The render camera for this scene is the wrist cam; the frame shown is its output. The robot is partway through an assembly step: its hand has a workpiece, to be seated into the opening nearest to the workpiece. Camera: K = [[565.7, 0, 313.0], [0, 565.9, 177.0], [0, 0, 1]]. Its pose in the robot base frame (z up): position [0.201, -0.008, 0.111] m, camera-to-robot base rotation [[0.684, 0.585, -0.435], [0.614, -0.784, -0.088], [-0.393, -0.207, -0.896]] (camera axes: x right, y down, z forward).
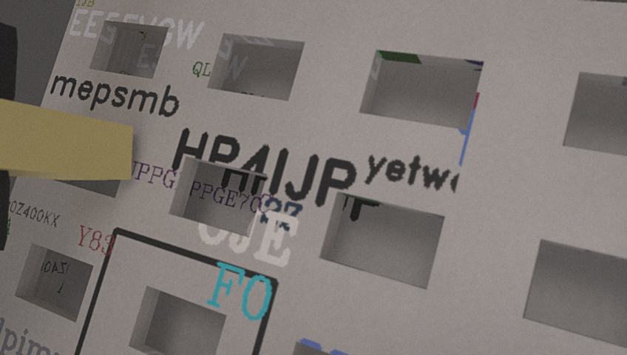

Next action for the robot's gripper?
Swing the workpiece's back end 8.1° toward the top of the picture, pivoting on its tip. Twist it 12.0° clockwise, as seen from its back end. Move the workpiece 2.1 mm toward the bottom of the picture and 3.7 mm away from the viewer. Then guide it straight in.
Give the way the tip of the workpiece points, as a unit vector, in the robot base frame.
[-0.07, 0.12, -0.99]
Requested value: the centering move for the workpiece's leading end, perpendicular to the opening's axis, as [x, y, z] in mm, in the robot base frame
[-2.6, -3.4, 0.0]
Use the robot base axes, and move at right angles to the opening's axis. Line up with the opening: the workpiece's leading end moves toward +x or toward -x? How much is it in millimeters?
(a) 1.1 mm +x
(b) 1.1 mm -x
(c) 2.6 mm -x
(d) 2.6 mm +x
c
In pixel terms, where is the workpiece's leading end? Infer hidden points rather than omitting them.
(100, 154)
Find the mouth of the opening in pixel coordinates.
(91, 162)
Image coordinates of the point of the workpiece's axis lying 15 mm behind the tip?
(37, 145)
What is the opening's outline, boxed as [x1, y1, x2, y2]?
[52, 129, 132, 198]
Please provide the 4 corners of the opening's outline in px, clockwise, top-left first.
(69, 129), (132, 143), (115, 198), (52, 179)
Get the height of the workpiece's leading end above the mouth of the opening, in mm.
1.9
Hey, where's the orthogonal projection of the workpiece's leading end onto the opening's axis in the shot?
(84, 160)
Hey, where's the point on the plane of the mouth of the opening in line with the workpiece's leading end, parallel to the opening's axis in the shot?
(106, 156)
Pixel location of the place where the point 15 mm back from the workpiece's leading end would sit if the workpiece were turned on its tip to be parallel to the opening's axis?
(40, 134)
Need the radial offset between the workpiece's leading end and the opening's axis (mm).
4.3
